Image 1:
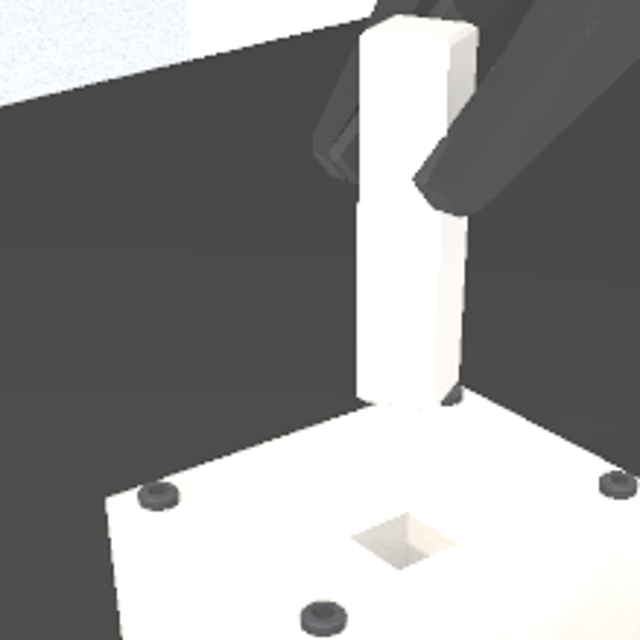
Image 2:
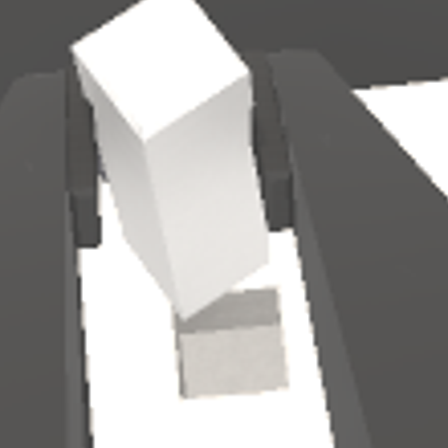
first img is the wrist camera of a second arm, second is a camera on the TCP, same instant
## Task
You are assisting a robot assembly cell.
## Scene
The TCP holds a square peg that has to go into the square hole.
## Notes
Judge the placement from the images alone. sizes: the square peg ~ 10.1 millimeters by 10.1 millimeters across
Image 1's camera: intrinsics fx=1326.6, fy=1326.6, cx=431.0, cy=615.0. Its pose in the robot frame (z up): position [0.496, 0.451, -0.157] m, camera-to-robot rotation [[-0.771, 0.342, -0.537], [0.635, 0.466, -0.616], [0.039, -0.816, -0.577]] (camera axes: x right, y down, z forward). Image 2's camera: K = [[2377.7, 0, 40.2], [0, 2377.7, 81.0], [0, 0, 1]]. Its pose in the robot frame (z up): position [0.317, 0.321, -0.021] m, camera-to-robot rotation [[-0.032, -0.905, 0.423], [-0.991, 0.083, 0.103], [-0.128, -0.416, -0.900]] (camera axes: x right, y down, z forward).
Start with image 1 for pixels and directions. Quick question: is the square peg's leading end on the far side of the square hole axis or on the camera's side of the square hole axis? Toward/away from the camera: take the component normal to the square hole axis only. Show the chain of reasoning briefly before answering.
Image 1: leading end at x=408, y=392, square hole at x=403, y=537
Image 2: leading end at x=197, y=252, square hole at x=229, y=341
Let g be the gap along the axis, d the offset away from image 1's camera, and s the offset to the right in image 1
s ≈ 0.0 mm
In image 1 it looks 18.6 mm out along the axis: 0.85 g + 0.53 d = 18.6
In image 2 it looks 8.7 mm out along the axis: 0.32 g - 0.68 d - 0.66 s = 8.7
Solving: g = 23.1 mm, d = -1.9 mm
Answer: camera's side
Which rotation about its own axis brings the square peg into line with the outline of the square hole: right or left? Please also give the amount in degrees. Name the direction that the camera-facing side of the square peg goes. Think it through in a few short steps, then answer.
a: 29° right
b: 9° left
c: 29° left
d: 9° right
Across its leading end, its midline runs from x=376, y=386 to x=441, y=399
Matched to the square hole, that would run from x=386, y=380 to x=431, y=405
So it's rolled about 29° right
Answer: c
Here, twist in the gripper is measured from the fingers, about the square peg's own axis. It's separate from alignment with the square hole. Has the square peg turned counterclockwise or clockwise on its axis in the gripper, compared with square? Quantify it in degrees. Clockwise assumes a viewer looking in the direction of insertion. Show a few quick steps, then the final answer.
Across its leading end, its midline runs from x=376, y=386 to x=441, y=399
Square in the fingers, that would run from x=386, y=380 to x=431, y=405
So it's rolled about 29° counterclockwise
Answer: 29° counterclockwise
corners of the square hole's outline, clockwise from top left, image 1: x=347, y=534, x=408, y=509, x=459, y=541, x=399, y=568
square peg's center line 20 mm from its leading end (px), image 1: x=413, y=240
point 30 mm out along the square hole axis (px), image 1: x=410, y=336
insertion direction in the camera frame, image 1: [-0.04, 0.82, 0.58]
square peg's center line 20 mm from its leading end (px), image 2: x=182, y=172
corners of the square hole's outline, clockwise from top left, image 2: x=170, y=296, x=277, y=285, x=288, y=387, x=180, y=398
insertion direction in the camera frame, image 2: [0.13, 0.42, 0.90]
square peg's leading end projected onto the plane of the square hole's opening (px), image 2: x=213, y=331
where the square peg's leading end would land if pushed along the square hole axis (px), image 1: x=403, y=545
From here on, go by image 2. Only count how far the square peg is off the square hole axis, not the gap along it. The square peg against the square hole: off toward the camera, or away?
away
